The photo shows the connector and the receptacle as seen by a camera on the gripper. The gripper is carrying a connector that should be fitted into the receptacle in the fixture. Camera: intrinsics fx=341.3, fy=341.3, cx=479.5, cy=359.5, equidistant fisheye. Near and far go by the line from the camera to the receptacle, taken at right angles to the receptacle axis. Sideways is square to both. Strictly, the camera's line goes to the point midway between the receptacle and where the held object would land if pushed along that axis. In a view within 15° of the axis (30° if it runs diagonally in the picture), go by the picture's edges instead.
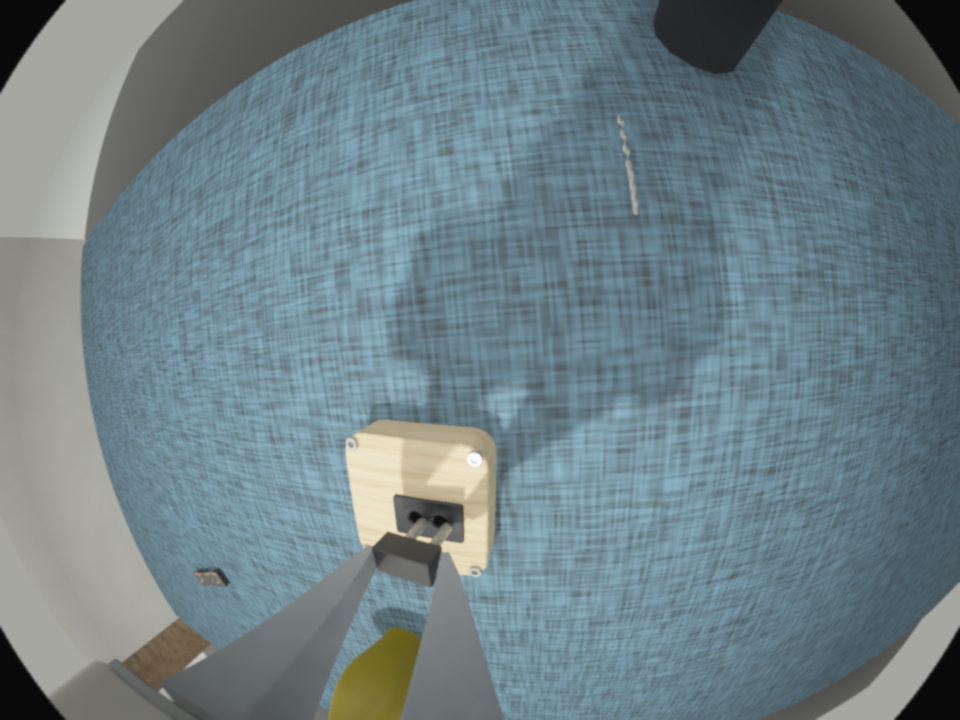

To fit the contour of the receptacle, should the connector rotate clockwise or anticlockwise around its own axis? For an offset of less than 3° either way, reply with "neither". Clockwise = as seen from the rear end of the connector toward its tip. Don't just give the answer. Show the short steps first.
Across its tip, its midline runs from (419, 521) to (451, 528)
Matched to the receptacle, that would run from (419, 520) to (451, 528)
So it's rolled about 1° anticlockwise
Final answer: neither

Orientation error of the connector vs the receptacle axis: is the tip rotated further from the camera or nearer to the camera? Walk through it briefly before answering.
If it were straight, the connector would be seen about 40° from end-on
It's seen about 45° from end-on
Its rear end leans 45 - 40 = 5° further from the camera, so its tip points nearer to the camera
Final answer: nearer

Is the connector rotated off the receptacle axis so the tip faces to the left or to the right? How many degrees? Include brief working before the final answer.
Tip at (435, 524)
30 mm back along its center line: (403, 565)
If it were straight, that would be at (411, 565)
The difference has a component of 7.3 px to the left
At about 2.58 px/mm, that's 7.3 / 2.58 = 2.8 mm
Its rear end leans asin(2.8 / 30) = 5° that way, so its tip points to the right
Final answer: right, 5°

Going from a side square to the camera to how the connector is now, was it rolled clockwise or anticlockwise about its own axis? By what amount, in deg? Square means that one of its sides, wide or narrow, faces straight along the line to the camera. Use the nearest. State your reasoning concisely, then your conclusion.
Across its tip, its midline runs from (419, 521) to (451, 528)
Square to the camera, that would run from (420, 514) to (449, 535)
So it's rolled about 33° anticlockwise
Final answer: anticlockwise, 33°
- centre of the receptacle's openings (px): (427, 520)
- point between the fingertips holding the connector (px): (408, 559)
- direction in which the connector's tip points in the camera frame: [0.32, -0.16, 0.93]
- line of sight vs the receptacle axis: 40°
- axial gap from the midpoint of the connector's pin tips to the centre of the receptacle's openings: 2.2 mm
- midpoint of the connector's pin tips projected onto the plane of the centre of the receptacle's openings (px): (436, 522)
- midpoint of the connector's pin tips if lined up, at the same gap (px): (426, 523)
